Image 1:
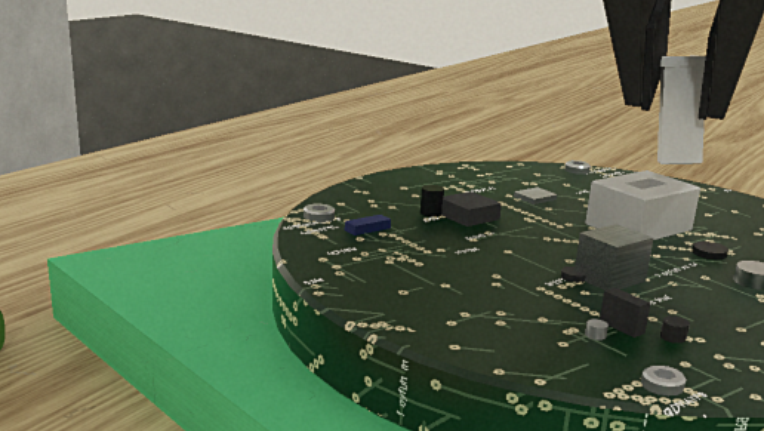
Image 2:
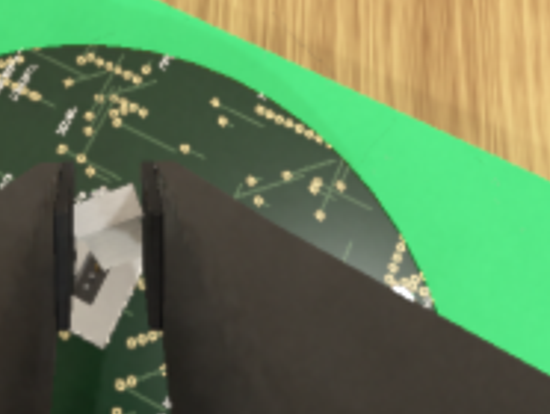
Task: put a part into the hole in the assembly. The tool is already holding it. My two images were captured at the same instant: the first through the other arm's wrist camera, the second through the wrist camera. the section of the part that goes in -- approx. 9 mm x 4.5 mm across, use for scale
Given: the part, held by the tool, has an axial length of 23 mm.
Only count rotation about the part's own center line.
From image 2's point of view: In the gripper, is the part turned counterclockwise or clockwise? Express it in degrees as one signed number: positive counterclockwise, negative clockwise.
17
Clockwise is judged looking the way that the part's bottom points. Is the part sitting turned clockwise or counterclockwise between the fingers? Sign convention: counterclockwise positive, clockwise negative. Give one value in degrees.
17
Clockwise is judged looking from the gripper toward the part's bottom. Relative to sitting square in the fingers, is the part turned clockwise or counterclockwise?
counterclockwise
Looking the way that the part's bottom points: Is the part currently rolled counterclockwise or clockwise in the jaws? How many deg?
17 deg counterclockwise
